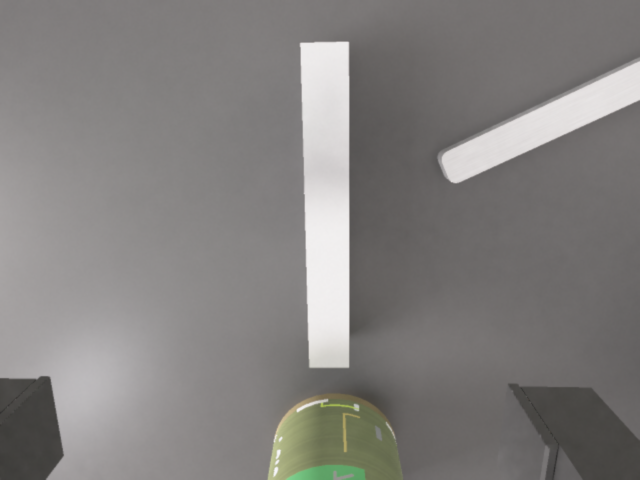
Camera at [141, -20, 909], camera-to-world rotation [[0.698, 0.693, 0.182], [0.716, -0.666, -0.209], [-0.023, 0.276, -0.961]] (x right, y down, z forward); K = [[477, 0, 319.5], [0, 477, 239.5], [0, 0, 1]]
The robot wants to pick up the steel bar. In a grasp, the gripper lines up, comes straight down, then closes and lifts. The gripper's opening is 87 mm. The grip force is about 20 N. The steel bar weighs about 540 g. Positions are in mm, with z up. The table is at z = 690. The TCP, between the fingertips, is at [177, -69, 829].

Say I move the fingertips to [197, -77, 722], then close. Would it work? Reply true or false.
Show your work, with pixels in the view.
Open fingertips: [224, 299] and [430, 301]
Their height above the table: 32 mm
Way in: clear.
Between the pads: nothing. They close 4 mm short of it.
Answer: false

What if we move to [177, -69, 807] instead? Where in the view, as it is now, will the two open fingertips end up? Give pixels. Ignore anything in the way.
[108, 358] and [469, 363]

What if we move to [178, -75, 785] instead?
[132, 334] and [433, 338]

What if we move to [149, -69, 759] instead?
[108, 229] and [374, 232]
